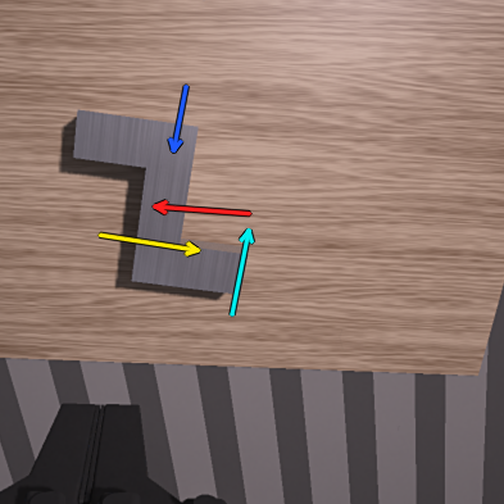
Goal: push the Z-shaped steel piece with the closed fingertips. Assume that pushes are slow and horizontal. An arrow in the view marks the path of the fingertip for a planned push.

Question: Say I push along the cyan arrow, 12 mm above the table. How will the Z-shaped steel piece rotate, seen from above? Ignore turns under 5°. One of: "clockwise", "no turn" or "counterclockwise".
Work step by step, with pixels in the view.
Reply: The push goes from (232, 314) to (248, 230).
In the view, it goes mostly up.
The center of mass is at (162, 204).
The push's line passes right of the center of mass.
Pushing up, right of the center of mass, turns it counterclockwise.
Answer: counterclockwise
